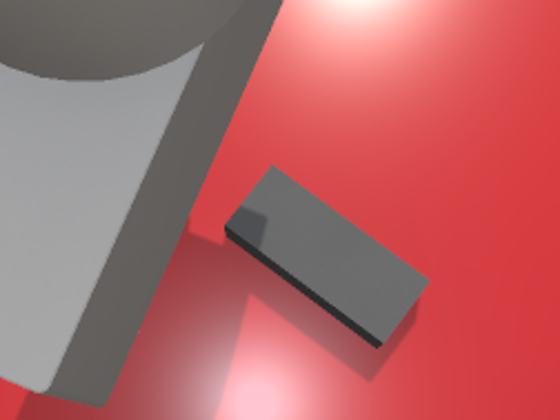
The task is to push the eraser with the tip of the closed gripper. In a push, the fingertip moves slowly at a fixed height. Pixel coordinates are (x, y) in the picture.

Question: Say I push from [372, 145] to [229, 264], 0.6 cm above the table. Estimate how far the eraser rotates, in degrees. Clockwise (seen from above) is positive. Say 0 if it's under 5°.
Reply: -52
